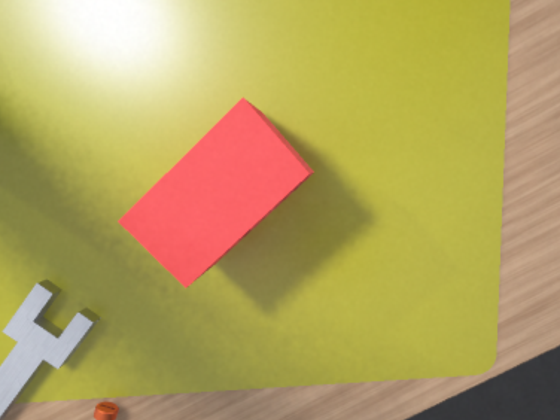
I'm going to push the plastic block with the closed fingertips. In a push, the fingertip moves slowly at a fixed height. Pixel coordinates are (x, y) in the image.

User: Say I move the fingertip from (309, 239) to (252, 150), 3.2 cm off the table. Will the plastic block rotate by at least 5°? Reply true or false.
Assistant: true
